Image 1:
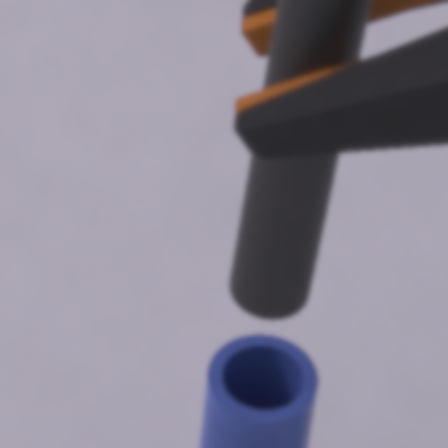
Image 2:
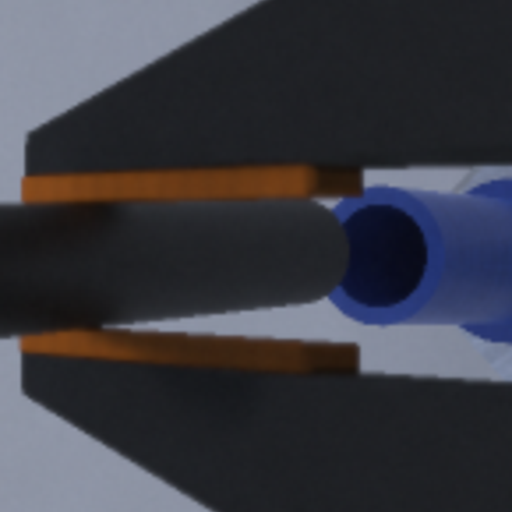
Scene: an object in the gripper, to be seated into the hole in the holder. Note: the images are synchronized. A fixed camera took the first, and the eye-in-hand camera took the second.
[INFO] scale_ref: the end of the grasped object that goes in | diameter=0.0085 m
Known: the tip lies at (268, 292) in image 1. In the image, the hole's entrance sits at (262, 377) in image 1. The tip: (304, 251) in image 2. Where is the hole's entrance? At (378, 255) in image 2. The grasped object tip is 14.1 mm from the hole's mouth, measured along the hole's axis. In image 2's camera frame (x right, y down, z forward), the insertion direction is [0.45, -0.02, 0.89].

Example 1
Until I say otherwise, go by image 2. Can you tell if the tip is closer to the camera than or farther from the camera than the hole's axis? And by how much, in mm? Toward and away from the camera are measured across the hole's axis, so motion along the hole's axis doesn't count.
farther, 0.6 mm
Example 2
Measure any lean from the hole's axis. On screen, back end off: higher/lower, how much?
Lower, 2°
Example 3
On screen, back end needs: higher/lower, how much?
Higher, 2°
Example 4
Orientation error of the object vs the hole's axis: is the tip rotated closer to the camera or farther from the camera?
farther
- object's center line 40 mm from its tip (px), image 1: (318, 34)
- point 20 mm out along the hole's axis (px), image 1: (279, 257)
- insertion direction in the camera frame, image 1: [-0.03, 0.63, 0.78]
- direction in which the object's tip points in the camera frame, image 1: [-0.06, 0.59, 0.80]
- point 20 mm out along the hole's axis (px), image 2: (279, 251)
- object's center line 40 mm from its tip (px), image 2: (71, 266)
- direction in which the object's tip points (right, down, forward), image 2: [0.42, -0.06, 0.91]
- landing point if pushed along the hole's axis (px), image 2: (372, 254)
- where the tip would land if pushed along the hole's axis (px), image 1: (257, 376)
